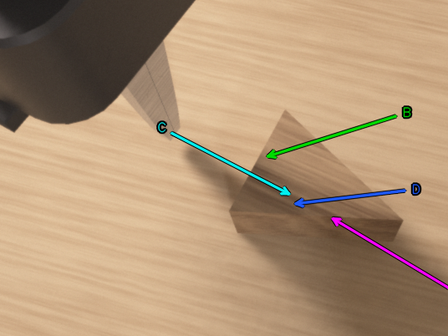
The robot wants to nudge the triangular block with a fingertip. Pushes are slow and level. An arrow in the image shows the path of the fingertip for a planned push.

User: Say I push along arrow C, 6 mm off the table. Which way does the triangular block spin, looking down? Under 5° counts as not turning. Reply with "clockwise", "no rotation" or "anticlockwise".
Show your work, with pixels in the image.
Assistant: The push goes from (171, 133) to (288, 193).
In the image, it goes mostly right.
The center of mass is at (305, 191). Projected to the push's height, it's at (305, 198).
The push's line passes through the center of mass.
Pushing right, through the center of mass, slides it with almost no turn.
Answer: no rotation
